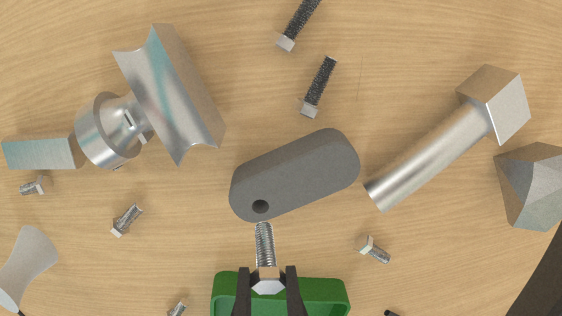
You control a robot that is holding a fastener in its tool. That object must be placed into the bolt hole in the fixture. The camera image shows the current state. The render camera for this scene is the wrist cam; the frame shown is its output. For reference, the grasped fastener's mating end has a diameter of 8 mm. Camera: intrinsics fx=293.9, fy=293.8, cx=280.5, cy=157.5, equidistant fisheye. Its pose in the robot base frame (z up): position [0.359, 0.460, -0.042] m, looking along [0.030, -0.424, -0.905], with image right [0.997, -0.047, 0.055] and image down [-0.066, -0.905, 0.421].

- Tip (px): (263, 226)
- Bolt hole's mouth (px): (260, 206)
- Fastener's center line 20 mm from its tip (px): (266, 265)
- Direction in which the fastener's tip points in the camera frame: [-0.10, -0.59, 0.80]
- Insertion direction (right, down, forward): [-0.06, -0.42, 0.91]
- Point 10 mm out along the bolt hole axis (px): (260, 218)
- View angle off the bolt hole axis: 34°
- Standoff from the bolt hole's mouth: 22 mm
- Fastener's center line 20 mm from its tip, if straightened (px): (264, 258)
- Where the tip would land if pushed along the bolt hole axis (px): (263, 199)

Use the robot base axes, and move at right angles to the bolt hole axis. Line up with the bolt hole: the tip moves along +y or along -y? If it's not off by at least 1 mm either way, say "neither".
-y

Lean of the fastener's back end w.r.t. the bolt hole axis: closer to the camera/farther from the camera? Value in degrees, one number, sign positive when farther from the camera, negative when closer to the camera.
+12

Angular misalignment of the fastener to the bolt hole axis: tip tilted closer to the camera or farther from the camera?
Closer

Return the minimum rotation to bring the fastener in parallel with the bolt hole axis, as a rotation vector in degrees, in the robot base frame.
[-12, -2, 0]

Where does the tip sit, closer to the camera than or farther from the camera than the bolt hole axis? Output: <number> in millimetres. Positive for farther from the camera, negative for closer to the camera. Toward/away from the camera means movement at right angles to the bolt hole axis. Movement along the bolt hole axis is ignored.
-4

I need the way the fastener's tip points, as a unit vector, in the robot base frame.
[-0.03, 0.20, -0.98]

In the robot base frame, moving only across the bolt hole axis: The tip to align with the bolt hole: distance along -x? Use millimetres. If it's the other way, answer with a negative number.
+2

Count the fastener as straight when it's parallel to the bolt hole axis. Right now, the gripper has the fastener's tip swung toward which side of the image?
Left

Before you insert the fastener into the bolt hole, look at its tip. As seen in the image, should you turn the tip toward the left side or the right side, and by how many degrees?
The right side, 3 degrees

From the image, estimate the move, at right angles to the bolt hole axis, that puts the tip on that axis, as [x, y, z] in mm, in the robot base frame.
[-1.9, -4.3, 0.0]
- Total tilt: 12°
